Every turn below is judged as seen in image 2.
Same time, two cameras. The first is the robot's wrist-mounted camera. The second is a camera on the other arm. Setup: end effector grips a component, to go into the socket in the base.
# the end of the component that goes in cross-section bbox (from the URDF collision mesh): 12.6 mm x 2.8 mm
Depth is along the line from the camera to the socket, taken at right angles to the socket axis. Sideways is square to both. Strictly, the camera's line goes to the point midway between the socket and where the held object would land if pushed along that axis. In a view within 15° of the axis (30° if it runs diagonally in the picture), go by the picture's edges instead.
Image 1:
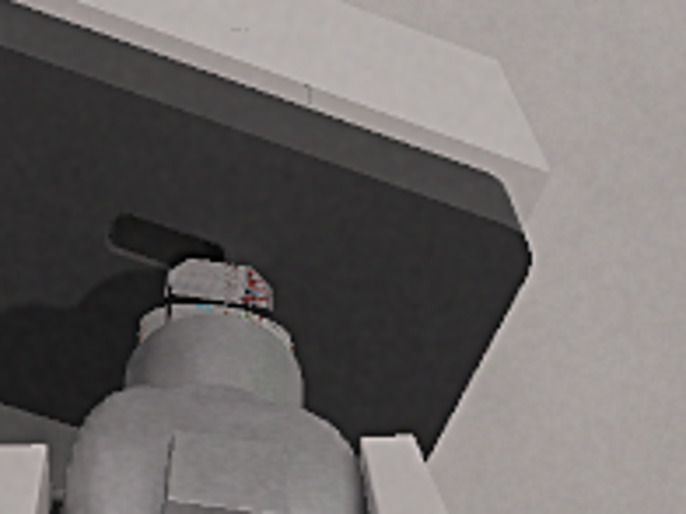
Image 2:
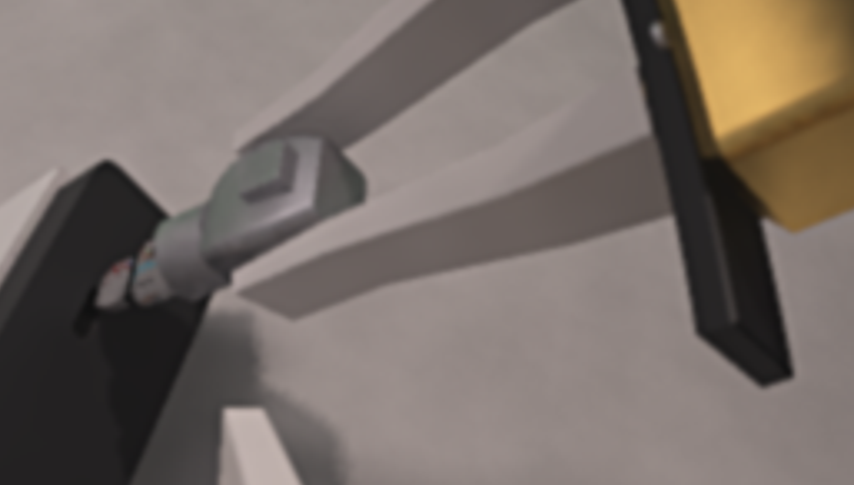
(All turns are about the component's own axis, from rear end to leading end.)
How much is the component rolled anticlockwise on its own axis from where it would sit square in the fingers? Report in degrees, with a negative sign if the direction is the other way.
-10

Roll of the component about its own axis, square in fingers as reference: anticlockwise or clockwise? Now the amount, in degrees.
Clockwise, 10°

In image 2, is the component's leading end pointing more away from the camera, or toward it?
Away
